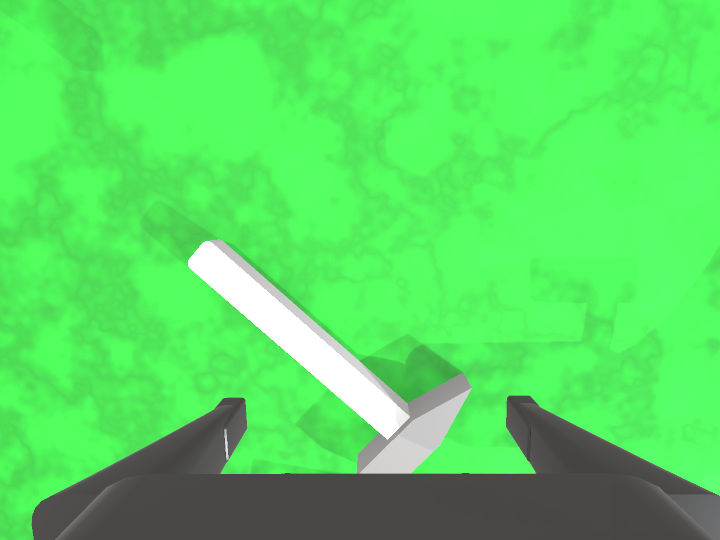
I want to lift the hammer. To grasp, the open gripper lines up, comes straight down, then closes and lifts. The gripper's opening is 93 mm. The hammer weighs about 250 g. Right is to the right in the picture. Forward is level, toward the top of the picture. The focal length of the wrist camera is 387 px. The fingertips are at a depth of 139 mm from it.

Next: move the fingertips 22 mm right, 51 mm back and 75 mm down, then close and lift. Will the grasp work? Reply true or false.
true

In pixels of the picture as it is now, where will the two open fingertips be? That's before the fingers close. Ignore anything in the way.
(330, 432) and (494, 431)

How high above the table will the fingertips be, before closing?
16 mm

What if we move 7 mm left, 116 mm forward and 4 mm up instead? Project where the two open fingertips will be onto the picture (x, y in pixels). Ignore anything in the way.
(206, 72) and (506, 61)

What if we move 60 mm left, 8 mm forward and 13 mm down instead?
(106, 375) and (339, 373)

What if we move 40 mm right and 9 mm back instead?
(356, 437) and (618, 436)

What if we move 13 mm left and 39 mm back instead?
(216, 510) and (464, 511)
